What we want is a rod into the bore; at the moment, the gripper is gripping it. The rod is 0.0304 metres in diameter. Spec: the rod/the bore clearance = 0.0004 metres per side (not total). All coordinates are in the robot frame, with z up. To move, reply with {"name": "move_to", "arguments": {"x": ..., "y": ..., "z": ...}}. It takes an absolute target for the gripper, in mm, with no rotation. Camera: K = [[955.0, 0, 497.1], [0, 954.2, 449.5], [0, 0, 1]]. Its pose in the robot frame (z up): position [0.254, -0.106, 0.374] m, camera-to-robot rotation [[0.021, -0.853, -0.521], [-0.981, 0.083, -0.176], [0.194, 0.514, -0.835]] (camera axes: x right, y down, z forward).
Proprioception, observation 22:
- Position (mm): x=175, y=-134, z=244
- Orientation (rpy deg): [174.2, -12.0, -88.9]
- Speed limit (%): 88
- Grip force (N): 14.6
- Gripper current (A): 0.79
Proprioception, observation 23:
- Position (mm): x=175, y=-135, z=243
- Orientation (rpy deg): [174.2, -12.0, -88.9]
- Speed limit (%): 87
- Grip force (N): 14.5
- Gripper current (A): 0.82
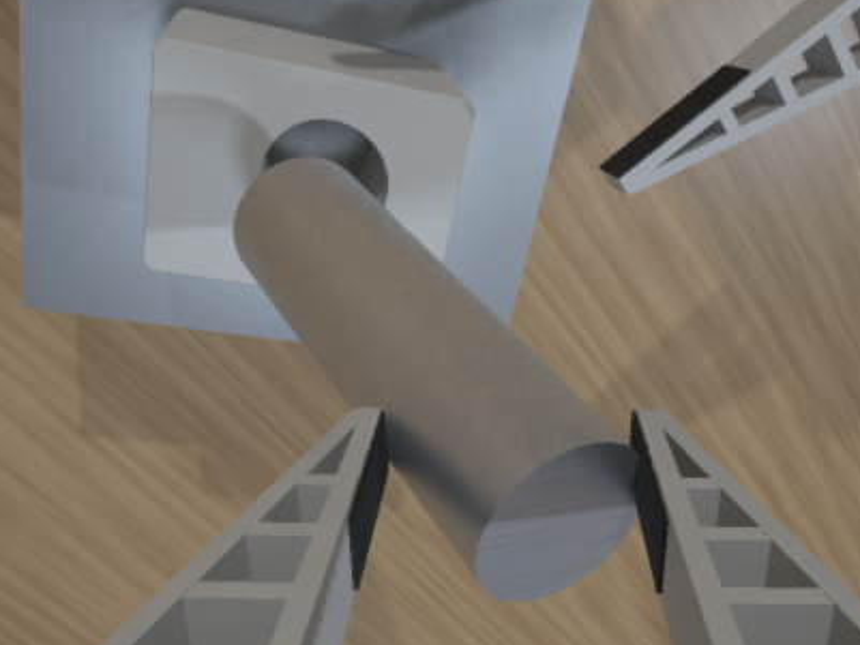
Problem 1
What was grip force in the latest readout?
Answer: 14.5 N
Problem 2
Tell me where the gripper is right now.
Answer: x=175, y=-135, z=243
